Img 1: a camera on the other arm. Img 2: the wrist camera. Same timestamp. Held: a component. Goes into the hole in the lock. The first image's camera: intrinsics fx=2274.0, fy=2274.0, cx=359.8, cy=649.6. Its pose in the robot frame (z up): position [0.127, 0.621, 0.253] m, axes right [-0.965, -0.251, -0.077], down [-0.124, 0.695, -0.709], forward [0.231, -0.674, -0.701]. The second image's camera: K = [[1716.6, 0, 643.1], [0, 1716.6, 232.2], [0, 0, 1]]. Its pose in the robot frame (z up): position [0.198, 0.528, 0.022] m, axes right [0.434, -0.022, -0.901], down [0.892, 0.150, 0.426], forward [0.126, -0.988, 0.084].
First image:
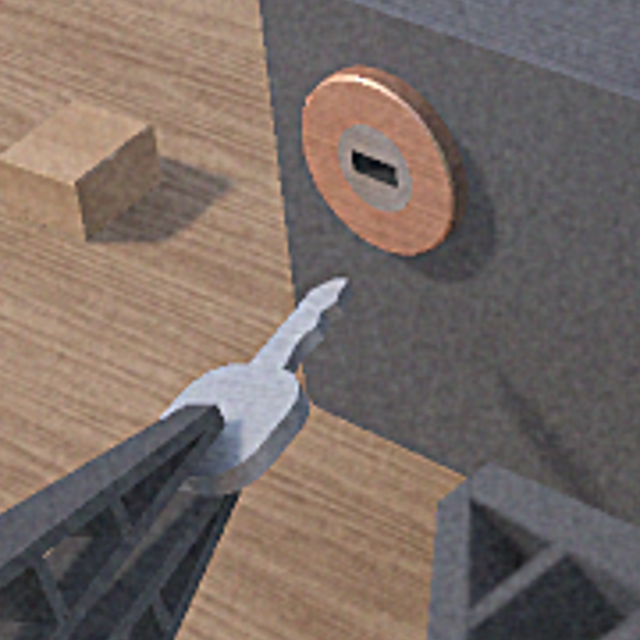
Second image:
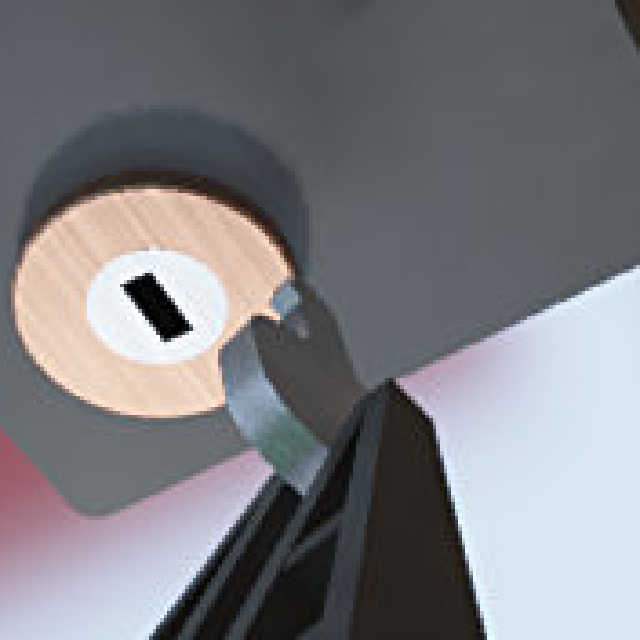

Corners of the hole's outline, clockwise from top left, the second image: (119, 284), (150, 269), (195, 329), (164, 343)
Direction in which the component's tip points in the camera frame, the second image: [-0.30, -0.37, 0.88]

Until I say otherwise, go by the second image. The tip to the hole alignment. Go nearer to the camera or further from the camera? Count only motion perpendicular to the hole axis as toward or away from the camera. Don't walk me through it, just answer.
Further

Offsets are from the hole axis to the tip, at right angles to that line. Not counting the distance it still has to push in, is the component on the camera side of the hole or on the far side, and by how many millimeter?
On the camera side, 8.3 mm.
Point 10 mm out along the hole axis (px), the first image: (327, 203)
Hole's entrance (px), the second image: (157, 307)

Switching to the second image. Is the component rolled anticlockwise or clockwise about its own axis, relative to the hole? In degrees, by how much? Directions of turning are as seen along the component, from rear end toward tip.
Anticlockwise, 16 deg

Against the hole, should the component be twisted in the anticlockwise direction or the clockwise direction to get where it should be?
clockwise
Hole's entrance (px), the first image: (374, 168)
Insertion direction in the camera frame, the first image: [0.64, -0.58, 0.51]
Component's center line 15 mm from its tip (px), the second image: (314, 359)
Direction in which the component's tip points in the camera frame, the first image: [0.56, -0.73, 0.40]
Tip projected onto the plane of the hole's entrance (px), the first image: (381, 257)
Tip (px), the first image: (345, 286)
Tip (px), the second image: (291, 288)
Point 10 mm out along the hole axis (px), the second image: (149, 367)

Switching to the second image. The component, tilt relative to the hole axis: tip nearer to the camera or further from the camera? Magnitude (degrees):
Further, 9 deg

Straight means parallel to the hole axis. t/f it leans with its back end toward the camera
true
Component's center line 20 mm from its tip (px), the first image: (263, 383)

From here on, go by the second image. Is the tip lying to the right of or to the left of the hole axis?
Right

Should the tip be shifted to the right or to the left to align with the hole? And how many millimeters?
Left, 12.1 mm

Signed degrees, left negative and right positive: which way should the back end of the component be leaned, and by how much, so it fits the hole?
-7°

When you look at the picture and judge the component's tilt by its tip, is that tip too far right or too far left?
The tip is too far left.
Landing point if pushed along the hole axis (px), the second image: (292, 243)

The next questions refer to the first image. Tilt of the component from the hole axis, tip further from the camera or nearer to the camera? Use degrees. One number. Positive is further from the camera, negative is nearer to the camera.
-5

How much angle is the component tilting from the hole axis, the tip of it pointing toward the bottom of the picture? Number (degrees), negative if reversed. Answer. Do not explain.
-10

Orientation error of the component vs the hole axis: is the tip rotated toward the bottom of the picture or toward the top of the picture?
Up

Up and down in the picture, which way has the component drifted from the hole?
Down

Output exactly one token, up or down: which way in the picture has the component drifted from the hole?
down
